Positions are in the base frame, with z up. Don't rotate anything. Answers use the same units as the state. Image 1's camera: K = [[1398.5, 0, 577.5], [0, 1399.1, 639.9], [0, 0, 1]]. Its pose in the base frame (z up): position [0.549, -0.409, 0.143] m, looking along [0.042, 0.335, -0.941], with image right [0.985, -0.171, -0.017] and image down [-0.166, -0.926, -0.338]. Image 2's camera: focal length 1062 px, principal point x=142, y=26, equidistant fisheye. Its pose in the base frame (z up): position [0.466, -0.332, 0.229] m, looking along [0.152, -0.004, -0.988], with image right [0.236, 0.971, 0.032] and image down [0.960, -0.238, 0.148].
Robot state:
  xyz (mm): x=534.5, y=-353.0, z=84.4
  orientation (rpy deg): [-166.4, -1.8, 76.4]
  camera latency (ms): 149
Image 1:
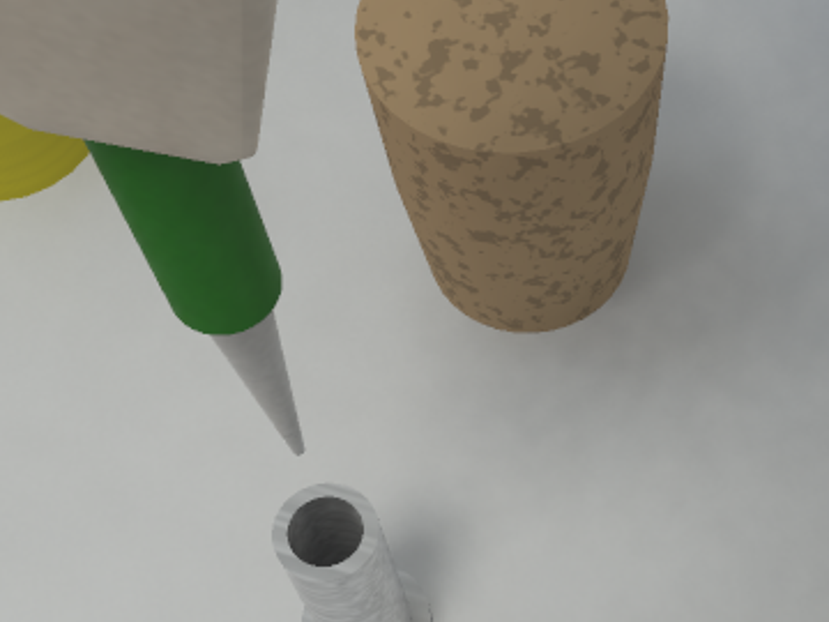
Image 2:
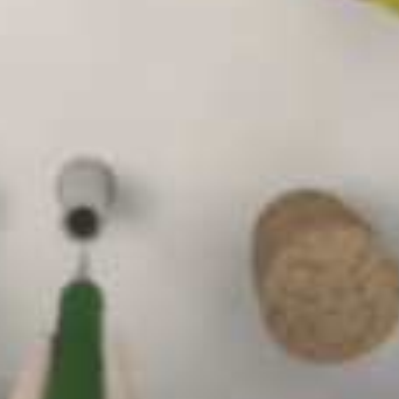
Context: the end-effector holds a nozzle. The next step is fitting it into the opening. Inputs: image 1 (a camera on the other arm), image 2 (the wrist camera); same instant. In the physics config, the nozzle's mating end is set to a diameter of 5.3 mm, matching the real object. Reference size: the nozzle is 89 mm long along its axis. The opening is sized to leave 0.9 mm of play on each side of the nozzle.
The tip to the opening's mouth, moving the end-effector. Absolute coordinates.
x=533.8, y=-353.3, z=69.3
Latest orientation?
[-166.4, -1.8, 76.4]
